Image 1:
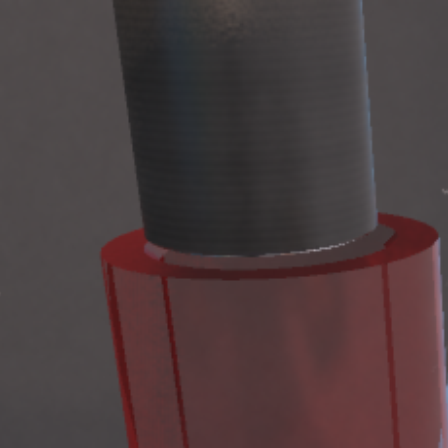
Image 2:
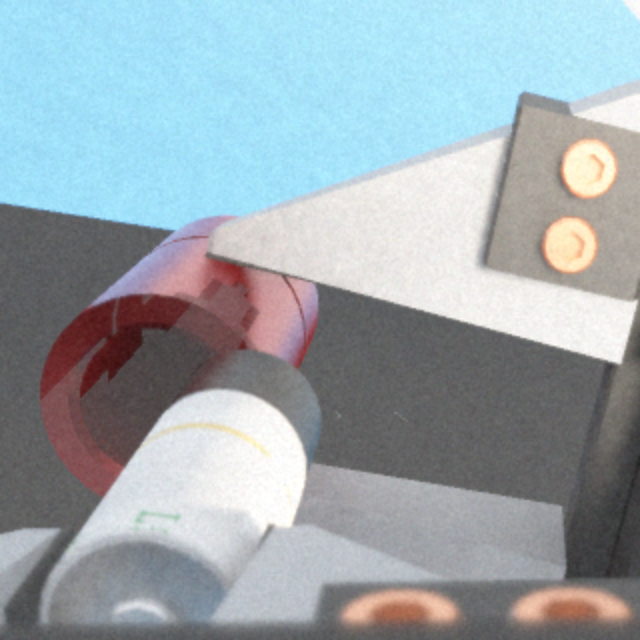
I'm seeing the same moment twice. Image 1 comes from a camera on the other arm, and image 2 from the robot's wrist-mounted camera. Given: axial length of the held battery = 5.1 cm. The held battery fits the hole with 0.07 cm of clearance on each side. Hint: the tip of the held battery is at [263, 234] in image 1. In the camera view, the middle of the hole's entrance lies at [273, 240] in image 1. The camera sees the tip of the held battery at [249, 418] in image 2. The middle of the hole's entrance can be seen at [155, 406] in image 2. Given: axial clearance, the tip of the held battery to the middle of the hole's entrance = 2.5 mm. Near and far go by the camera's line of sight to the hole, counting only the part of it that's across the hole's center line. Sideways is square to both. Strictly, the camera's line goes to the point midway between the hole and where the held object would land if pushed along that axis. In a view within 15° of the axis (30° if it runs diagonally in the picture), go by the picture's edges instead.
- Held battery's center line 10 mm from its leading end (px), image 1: [246, 68]
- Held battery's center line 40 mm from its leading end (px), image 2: [172, 573]
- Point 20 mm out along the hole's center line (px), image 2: [108, 470]
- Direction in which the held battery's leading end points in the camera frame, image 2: [-0.02, -0.36, 0.93]
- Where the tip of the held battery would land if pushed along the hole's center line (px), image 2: [253, 411]
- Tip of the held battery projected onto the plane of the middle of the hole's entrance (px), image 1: [267, 273]
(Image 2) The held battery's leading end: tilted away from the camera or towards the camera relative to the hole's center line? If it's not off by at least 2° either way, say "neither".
neither
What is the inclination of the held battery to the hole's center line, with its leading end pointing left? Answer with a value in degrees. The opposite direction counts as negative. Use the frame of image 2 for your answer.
0
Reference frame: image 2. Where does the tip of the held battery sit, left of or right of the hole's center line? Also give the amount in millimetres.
Right, 8.5 mm
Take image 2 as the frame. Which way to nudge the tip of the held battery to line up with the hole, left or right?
Left
